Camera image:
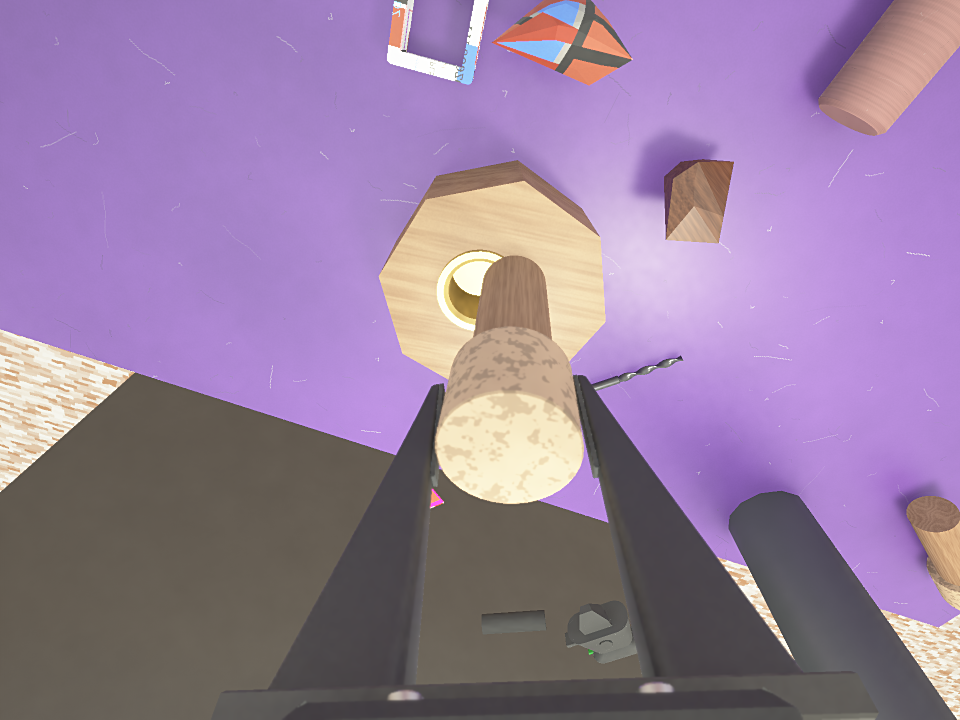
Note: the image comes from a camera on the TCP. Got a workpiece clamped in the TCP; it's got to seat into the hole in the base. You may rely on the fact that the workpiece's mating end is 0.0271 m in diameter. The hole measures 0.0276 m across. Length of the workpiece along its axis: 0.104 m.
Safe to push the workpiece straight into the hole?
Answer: No. Swing the workpiece's tail end 3° right, pivoting on its tip. Shift the workpiece 15 mm left and 4 mm away from the camera. Then slide it straight in.

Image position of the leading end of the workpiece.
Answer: (514, 286)

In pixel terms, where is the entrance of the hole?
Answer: (479, 293)

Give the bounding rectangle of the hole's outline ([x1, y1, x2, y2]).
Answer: [448, 263, 511, 321]

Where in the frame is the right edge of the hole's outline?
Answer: (511, 291)

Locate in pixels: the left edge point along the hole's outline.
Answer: (448, 294)

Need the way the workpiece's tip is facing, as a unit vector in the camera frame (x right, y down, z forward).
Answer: [0.07, -0.52, 0.85]

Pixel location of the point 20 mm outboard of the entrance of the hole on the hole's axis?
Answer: (479, 313)

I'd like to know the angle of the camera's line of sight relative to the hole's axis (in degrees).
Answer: 24°

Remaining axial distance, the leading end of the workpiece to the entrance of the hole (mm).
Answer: 3 mm

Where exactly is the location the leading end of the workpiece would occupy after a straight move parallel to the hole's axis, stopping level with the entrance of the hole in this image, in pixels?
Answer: (513, 283)

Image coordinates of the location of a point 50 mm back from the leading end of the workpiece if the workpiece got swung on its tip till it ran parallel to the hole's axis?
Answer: (520, 343)
